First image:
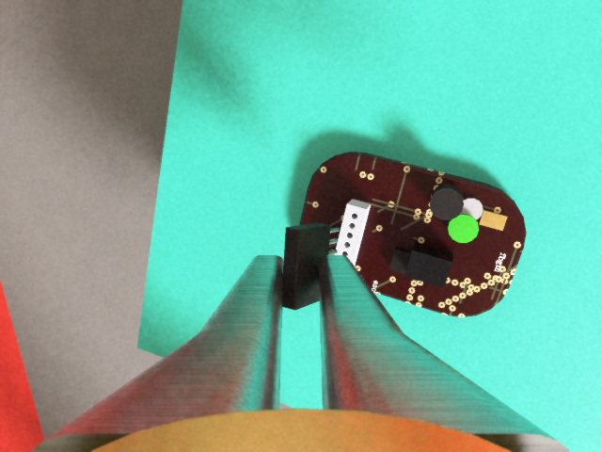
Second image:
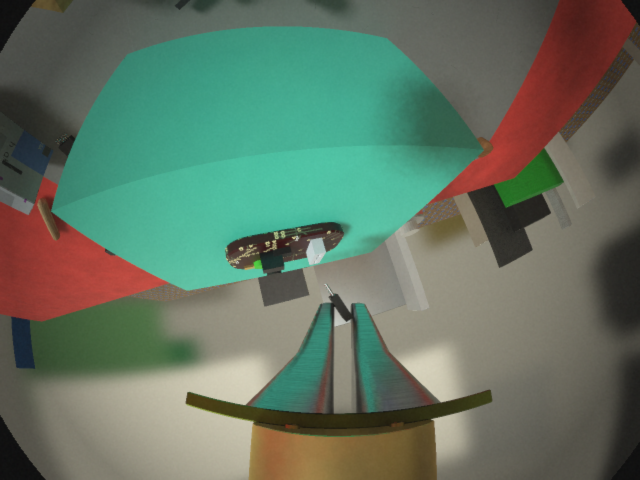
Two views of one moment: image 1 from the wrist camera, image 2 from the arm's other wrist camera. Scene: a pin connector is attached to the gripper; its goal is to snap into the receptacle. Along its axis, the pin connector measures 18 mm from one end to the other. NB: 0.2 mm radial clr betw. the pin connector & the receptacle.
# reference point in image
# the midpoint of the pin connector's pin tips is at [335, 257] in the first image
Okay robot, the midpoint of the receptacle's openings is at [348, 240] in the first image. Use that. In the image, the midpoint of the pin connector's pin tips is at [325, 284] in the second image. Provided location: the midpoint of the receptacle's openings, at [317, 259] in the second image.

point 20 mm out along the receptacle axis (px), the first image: [329, 263]
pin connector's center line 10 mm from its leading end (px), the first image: [311, 263]
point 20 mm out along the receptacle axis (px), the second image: [329, 301]
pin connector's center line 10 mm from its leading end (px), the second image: [337, 303]
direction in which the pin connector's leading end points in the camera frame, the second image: [-0.54, -0.82, 0.17]
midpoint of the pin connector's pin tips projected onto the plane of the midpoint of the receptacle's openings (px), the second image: [318, 258]
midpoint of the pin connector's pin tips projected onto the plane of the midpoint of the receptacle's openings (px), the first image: [346, 243]
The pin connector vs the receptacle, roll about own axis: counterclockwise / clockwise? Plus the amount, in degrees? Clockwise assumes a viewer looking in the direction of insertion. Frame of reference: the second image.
counterclockwise, 11.6°
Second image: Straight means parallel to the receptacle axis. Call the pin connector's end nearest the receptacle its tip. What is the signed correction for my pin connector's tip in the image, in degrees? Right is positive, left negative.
17.1°
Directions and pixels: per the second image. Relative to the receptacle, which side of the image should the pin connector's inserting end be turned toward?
Right
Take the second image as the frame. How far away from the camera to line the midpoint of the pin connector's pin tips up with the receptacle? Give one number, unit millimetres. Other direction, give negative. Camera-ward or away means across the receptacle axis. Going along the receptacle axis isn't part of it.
+1
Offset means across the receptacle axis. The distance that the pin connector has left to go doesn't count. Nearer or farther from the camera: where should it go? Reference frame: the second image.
farther
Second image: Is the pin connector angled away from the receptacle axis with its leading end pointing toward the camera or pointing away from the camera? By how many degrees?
toward, 7.1°
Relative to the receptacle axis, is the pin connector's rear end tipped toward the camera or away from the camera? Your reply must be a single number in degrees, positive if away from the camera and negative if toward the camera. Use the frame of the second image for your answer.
+7.1
